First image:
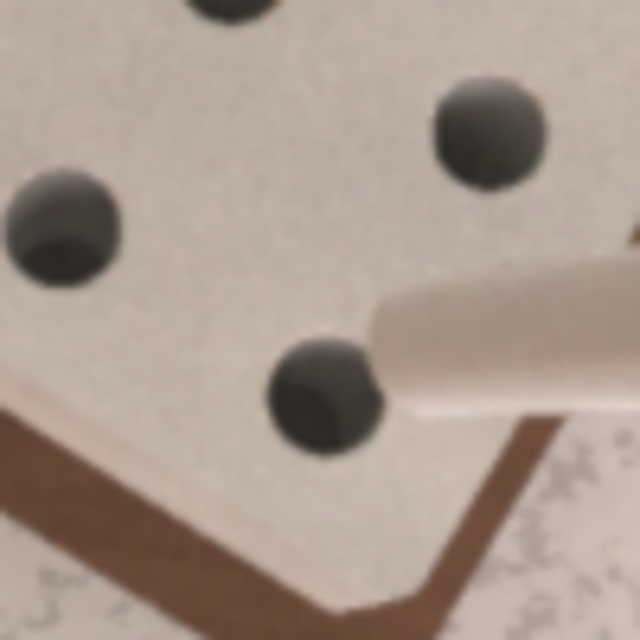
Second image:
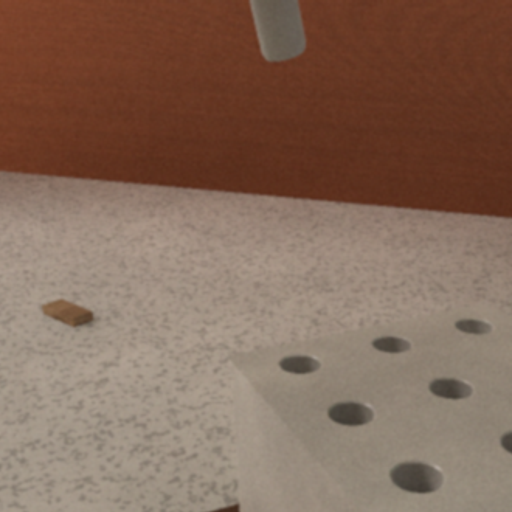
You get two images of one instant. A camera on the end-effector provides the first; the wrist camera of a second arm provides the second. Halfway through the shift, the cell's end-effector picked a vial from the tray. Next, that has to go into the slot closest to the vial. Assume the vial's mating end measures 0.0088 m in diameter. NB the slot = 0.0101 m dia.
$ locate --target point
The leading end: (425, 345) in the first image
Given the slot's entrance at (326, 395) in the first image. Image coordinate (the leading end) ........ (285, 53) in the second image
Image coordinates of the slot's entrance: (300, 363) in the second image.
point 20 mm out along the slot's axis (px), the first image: (347, 372)
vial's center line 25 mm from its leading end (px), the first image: (603, 330)
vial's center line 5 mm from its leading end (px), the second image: (279, 25)
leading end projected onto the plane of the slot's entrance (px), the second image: (289, 361)
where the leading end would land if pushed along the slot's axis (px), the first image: (333, 428)
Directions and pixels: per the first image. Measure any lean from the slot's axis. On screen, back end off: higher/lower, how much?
Lower, 3.2°
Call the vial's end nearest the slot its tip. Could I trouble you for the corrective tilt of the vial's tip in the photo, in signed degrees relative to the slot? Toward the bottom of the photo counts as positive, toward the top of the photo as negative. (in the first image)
+3.2°
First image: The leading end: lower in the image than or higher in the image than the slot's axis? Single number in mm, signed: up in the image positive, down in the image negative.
-2.7
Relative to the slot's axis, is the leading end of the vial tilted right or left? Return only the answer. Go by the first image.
left
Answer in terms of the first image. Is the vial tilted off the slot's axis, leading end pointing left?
yes
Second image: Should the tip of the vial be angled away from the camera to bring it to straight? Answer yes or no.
no
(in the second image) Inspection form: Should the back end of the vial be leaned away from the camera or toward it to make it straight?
The back end should be leaned 11.9° away from the camera.
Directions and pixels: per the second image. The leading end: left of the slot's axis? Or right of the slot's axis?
left
